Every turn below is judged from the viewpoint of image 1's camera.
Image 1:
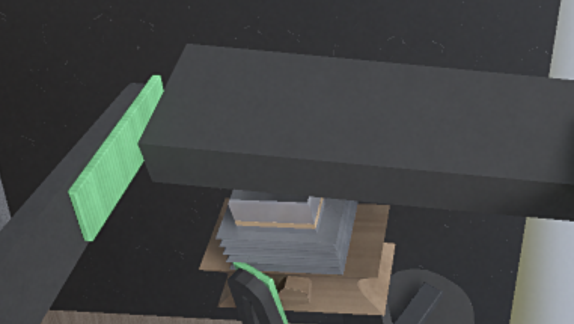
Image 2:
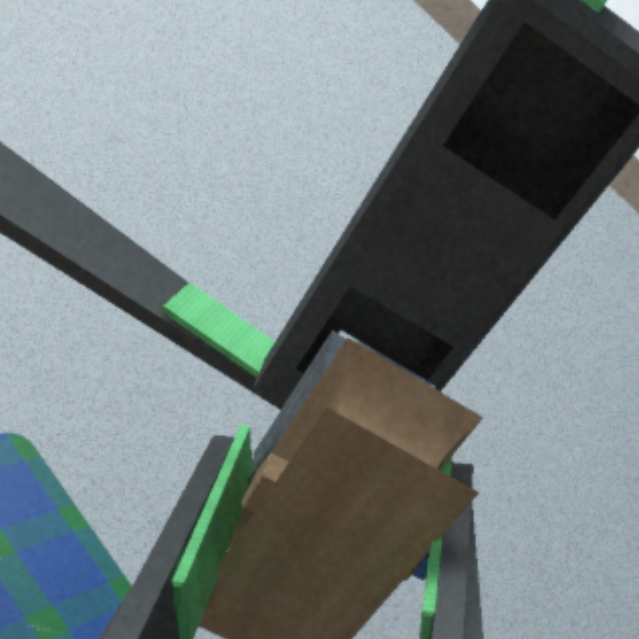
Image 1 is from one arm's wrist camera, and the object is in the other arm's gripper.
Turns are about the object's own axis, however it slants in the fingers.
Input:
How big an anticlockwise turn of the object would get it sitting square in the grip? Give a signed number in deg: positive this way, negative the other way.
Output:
-28
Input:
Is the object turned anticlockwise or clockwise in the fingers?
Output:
Anticlockwise
